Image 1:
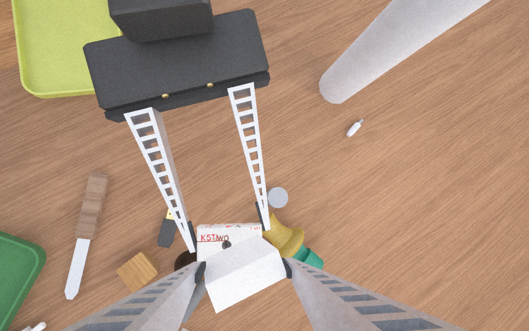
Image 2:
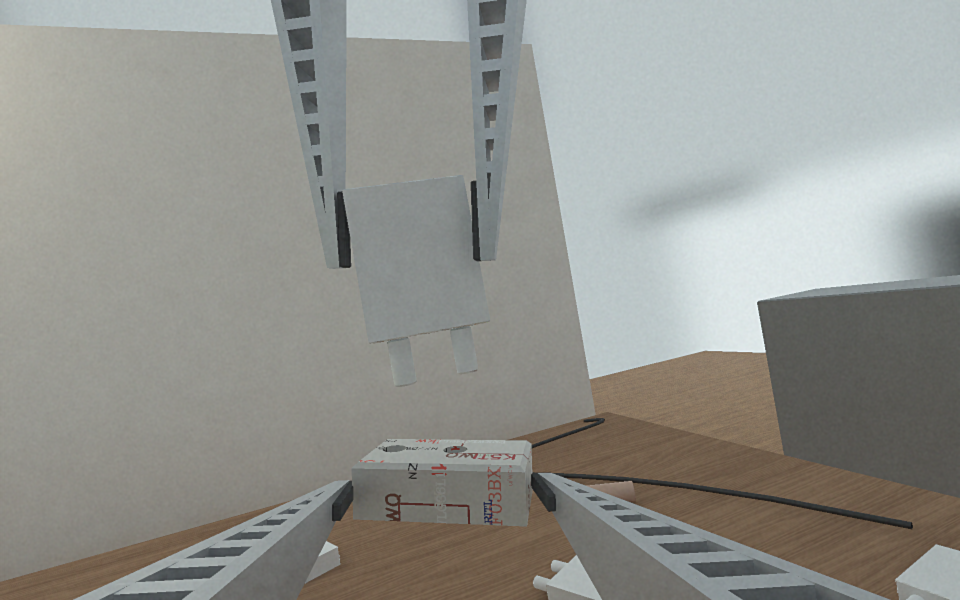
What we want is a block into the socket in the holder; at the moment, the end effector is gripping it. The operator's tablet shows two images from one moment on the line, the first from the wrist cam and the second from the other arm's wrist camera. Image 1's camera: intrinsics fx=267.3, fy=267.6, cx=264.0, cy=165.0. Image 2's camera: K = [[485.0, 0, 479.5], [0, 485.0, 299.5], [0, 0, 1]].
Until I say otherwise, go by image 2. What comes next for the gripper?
Swing the block's back end 8 degrees right and 4 degrees toward the camera, pivoting on its tip. Twist it 21 degrees clockwise, as seen from its back end. Shift the block 4.8 mm left and 1.3 mm away from the camera. Then guide it straight in.
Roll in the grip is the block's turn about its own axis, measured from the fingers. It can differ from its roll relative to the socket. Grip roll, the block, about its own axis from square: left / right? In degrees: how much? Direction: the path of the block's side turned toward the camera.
right, 21 degrees
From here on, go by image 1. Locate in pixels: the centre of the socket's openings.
(239, 245)
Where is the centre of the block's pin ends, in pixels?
(232, 251)
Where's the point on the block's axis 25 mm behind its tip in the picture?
(237, 260)
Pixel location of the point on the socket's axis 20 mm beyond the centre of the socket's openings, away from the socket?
(239, 250)
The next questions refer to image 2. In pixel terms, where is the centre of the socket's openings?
(424, 449)
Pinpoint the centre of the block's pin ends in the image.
(437, 378)
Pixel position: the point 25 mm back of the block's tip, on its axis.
(423, 300)
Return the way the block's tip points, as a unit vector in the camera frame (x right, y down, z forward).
[0.18, 0.98, -0.06]
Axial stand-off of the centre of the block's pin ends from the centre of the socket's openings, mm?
22.1 mm
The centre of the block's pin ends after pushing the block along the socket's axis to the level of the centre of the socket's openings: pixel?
(440, 449)
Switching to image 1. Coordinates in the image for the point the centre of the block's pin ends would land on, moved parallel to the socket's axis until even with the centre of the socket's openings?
(233, 245)
